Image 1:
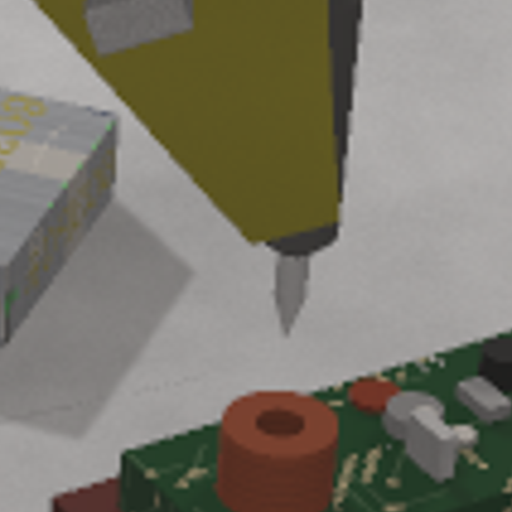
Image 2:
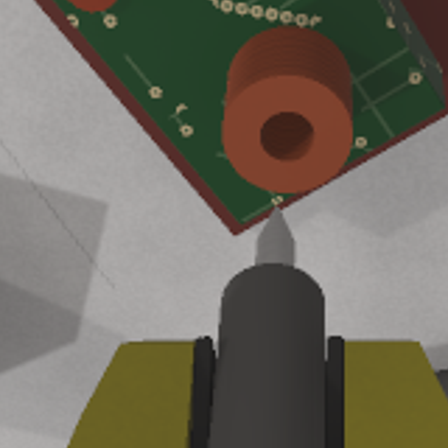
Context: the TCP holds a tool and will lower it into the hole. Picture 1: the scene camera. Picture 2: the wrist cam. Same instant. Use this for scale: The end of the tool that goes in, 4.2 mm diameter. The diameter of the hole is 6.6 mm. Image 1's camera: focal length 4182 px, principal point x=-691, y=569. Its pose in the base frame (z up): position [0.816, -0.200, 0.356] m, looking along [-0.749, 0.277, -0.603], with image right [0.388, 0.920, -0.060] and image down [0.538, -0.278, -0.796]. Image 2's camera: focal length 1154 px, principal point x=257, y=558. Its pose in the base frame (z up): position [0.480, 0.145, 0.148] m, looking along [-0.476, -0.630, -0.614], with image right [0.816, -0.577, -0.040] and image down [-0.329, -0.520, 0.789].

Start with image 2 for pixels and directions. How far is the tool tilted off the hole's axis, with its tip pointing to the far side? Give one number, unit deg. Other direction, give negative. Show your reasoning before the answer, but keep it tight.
If it were straight, the tool would be seen about 35° from end-on
It's seen about 35° from end-on
Its rear end leans 35 - 35 = 0°
So: 0
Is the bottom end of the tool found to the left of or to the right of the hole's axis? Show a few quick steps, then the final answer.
Tip at x=277, y=209, hole at x=287, y=136
Gap along the axis ≈ 13.8 mm
Pushed straight in, it lands at x=280, y=139
Its miss has a component of 6.5 px left
Scale that way ≈ 8.4 px/mm
Offset = 6.5 / 8.4 = 0.8 mm
So: Left
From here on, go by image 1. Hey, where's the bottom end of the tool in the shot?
x=286, y=334
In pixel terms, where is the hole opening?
x=280, y=423
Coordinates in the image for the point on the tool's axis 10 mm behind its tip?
x=292, y=271
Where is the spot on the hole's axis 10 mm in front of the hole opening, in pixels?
x=286, y=361
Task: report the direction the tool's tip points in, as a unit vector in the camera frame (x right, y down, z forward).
[0.06, 0.79, 0.61]
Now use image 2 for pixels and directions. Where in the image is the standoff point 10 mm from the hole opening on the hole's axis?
x=285, y=186
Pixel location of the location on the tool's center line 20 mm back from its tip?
x=272, y=328
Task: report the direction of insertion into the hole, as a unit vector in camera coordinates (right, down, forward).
[0.04, -0.79, 0.61]
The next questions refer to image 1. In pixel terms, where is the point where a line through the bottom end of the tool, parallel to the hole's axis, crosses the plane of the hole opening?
x=277, y=419
